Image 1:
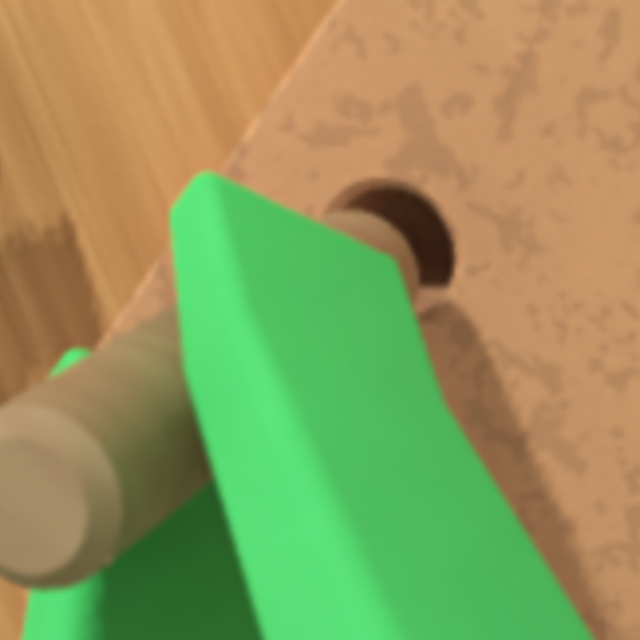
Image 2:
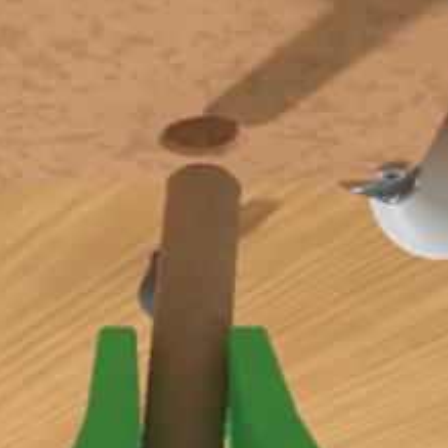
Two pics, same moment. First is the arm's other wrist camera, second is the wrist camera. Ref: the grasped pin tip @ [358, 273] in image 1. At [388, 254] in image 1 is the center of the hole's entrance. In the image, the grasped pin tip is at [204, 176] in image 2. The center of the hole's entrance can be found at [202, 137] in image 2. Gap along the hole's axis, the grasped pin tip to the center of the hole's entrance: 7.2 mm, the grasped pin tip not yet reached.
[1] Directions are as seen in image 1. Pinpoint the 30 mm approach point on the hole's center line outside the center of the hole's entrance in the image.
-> [255, 344]
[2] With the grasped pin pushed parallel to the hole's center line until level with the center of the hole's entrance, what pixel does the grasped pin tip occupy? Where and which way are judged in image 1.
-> [387, 253]
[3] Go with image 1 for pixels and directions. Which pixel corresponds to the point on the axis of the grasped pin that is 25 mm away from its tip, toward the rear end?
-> [270, 334]
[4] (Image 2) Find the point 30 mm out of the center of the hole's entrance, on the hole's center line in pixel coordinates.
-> [210, 305]
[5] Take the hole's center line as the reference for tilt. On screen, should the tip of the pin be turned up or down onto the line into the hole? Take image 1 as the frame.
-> up
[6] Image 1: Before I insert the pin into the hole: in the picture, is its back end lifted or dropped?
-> Lifted
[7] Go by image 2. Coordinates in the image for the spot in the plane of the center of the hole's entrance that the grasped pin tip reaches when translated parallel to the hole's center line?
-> [202, 137]
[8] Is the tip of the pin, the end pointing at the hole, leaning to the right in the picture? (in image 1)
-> No
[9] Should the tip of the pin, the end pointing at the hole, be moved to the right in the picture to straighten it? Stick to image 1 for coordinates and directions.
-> Yes
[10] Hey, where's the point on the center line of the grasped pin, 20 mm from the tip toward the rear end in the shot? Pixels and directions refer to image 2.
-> [195, 286]
